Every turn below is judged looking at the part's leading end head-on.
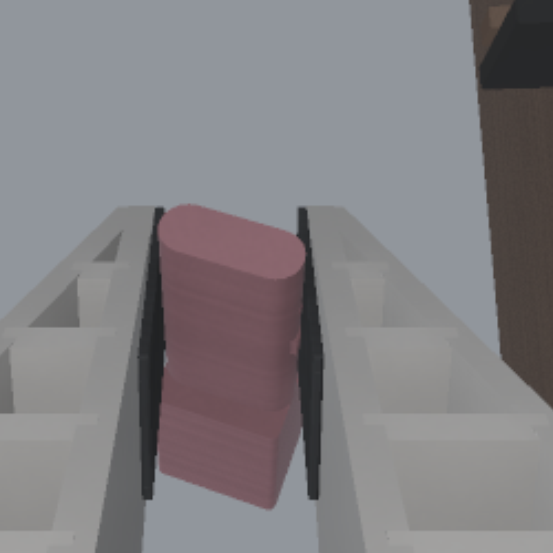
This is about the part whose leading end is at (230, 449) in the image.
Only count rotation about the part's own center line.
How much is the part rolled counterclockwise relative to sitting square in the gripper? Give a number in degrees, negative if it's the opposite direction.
20
